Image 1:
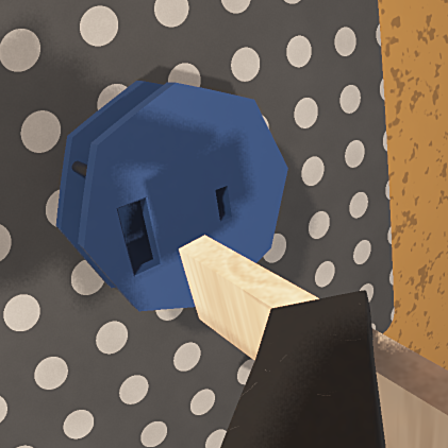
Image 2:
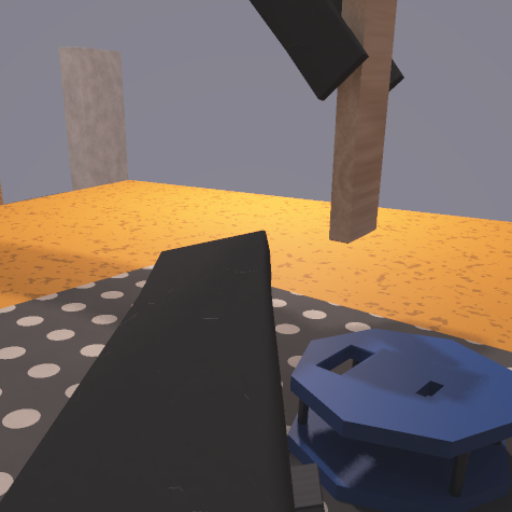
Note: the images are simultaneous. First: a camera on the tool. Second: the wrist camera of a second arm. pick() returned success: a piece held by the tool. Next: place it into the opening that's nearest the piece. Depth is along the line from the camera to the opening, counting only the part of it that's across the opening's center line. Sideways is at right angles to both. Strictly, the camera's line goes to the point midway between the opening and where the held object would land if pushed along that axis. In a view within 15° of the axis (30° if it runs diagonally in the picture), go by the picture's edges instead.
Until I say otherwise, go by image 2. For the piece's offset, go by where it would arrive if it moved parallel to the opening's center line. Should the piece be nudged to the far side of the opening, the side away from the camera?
No
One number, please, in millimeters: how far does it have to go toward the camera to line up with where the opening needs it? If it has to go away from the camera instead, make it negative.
+6.9 mm
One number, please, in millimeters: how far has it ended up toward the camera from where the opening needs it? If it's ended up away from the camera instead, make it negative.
-6.9 mm
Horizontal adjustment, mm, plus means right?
2.5 mm
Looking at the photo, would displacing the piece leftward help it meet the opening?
No
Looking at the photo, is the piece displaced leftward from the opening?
Yes
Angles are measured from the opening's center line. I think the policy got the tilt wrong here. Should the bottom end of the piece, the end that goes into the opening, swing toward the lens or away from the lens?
toward
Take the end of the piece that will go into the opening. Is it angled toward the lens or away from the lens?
Away from the lens
